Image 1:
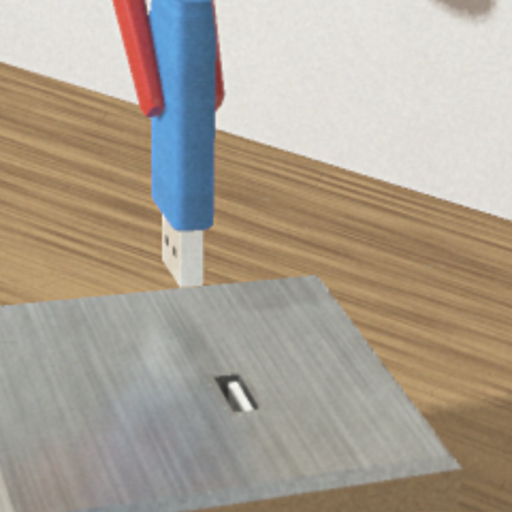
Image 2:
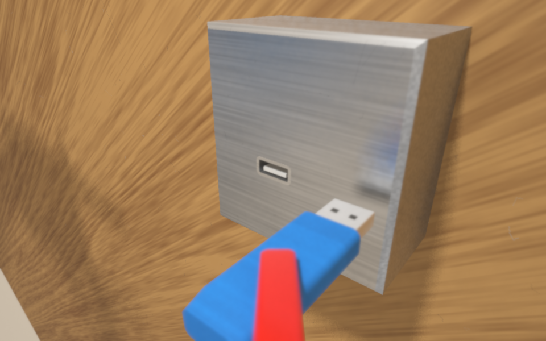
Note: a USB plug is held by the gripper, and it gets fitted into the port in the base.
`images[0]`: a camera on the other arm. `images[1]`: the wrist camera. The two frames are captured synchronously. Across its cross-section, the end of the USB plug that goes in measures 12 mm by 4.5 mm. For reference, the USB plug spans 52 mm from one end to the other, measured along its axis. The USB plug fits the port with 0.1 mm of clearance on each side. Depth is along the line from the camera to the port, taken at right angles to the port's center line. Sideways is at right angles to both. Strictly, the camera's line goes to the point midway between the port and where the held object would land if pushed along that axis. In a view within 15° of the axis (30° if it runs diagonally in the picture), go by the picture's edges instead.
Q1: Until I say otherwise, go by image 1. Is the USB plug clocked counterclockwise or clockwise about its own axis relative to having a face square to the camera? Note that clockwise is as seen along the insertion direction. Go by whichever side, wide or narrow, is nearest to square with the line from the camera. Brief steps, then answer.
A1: Across its leading end, its midline runs from (170, 273) to (194, 271)
Square to the camera, that would run from (170, 272) to (194, 273)
So it's rolled about 17° counterclockwise
Answer: counterclockwise
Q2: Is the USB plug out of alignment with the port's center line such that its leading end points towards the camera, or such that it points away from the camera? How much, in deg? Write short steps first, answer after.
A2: If it were straight, the USB plug would be seen about 63° from end-on
It's seen about 64° from end-on
Its tail end leans 64 - 63 = 1° away from the camera, so its leading end points towards the camera
Answer: 1° towards
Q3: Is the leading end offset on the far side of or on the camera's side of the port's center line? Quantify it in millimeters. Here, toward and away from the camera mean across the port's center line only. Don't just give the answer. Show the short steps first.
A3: Image 1: leading end at (182, 272), port at (236, 392)
Image 2: leading end at (353, 211), port at (273, 170)
Let g be the gap along the axis, d the offset away from image 1's camera, and s the offset to the right in image 1
s ≈ -9.9 mm
In image 1 it looks 22.1 mm out along the axis: 0.86 g + 0.52 d + 0.01 s = 22.1
In image 2 it looks -13.6 mm out along the axis: 0.71 g - 0.41 d + 0.57 s = -13.6
Solving: g = 6.9 mm, d = 31.3 mm
Answer: 31.3 mm to the far side
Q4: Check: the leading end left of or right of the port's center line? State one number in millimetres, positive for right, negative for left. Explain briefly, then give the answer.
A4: Leading end at (182, 272), port at (236, 392)
Gap along the axis ≈ 6.8 mm
Pushed straight in, it lands at (182, 305)
Its miss has a component of 54.8 px left
Scale that way ≈ 5.54 px/mm
Offset = 54.8 / 5.54 = 9.9 mm
Answer: -9.9
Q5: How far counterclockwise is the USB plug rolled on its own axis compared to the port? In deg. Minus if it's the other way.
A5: 1
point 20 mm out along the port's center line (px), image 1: (238, 289)
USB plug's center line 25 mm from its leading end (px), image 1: (182, 144)
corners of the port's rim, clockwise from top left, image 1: (213, 377), (239, 373), (260, 409), (233, 412)
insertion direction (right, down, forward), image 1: [-0.10, 0.80, 0.59]
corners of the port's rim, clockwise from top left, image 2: (259, 159), (288, 169), (287, 182), (259, 171)
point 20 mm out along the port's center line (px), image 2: (230, 193)
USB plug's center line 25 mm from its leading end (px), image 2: (300, 259)
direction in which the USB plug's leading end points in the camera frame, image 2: [0.62, -0.34, 0.70]
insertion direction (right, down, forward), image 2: [0.63, -0.34, 0.70]
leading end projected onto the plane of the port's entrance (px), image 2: (365, 201)
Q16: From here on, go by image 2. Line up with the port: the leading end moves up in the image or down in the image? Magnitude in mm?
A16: 23.5 mm up
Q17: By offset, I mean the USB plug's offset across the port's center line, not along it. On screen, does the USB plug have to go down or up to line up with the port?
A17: Up
